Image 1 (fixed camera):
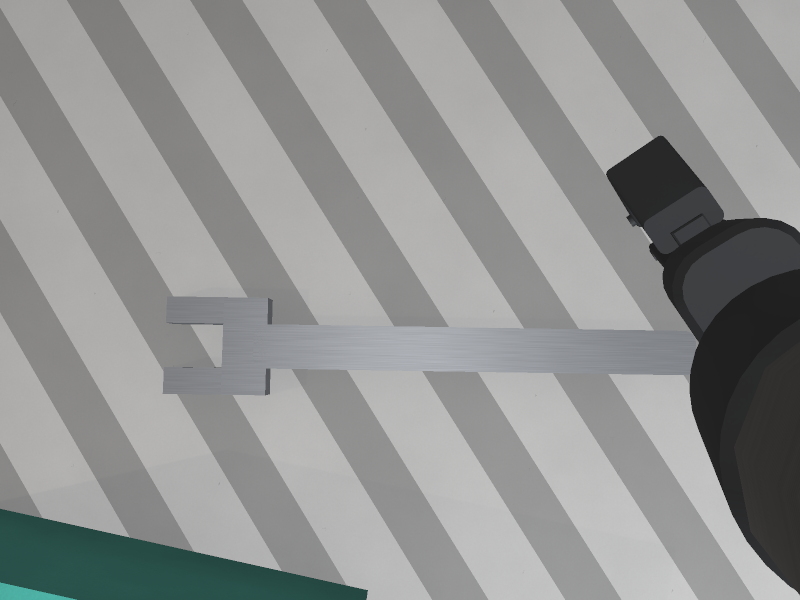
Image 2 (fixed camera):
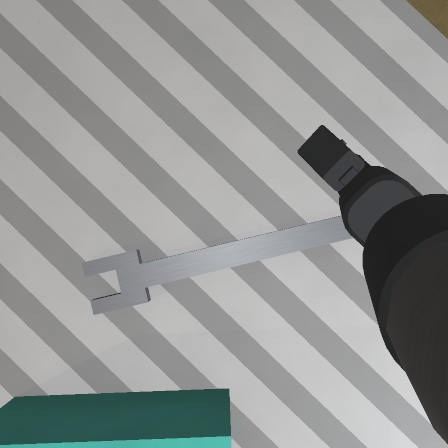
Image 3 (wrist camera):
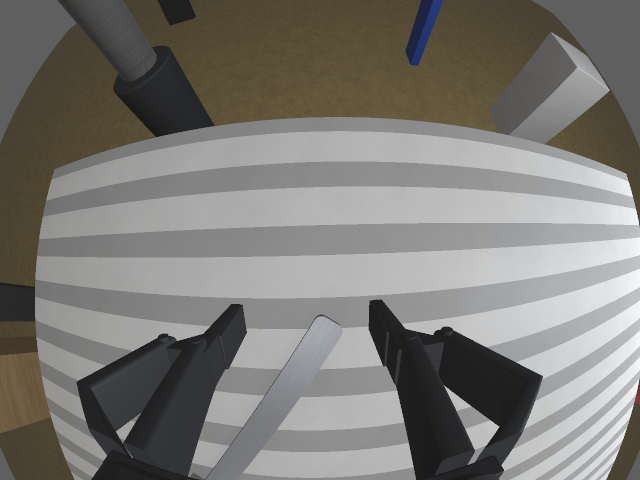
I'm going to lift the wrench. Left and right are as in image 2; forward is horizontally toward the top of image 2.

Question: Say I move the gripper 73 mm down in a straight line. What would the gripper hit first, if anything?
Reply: The table
